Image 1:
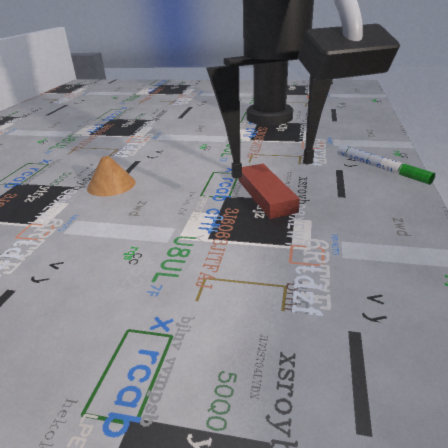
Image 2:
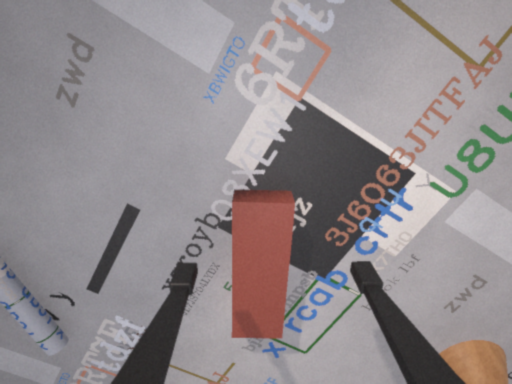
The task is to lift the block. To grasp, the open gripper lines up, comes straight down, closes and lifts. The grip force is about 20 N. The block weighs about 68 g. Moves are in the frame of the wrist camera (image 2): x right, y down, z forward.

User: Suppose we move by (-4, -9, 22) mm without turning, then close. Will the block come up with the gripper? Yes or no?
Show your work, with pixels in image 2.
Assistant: Open fingertips: (199, 242) and (331, 241)
Their height above the table: 25 mm
Way in: clear.
Between the pads: nothing. They close 6 mm short of it.
Answer: No

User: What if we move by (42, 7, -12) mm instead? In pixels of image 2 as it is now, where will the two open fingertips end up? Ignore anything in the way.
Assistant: (281, 288) and (446, 287)

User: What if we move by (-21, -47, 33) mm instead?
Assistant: (175, 179) and (300, 178)

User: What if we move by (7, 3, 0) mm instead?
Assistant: (211, 272) and (363, 271)
